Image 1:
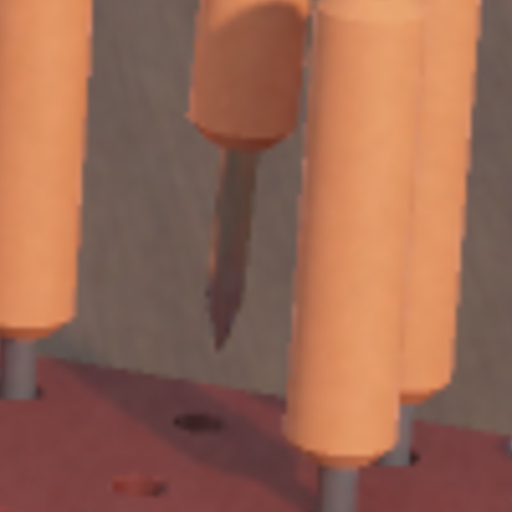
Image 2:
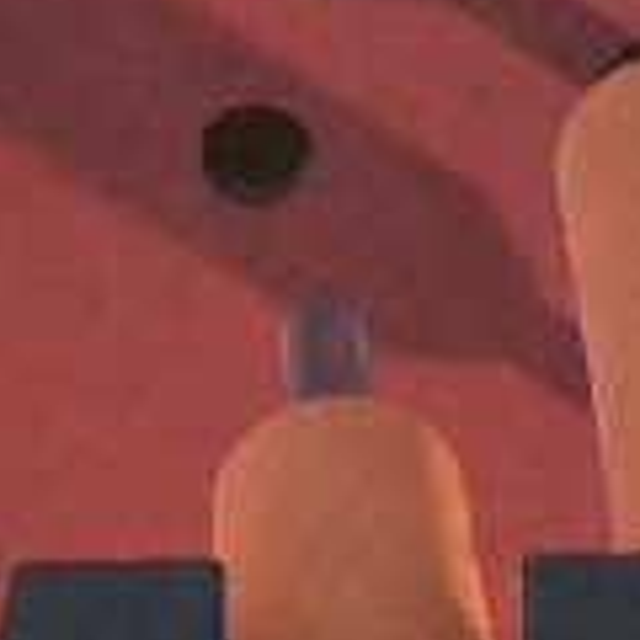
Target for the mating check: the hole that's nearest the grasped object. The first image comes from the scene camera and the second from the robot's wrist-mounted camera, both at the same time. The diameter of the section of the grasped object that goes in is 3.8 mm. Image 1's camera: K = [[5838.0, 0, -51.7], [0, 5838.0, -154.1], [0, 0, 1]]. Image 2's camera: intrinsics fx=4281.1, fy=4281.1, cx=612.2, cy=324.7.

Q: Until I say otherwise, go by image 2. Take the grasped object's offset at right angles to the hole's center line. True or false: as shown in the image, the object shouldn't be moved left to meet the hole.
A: False
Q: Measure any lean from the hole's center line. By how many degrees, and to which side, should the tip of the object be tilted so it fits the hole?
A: 2° to the right
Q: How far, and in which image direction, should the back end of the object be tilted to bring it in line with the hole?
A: 2° to the left
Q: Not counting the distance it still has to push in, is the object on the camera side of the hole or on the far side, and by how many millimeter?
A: On the far side, 2.9 mm.
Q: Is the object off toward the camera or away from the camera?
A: away from the camera
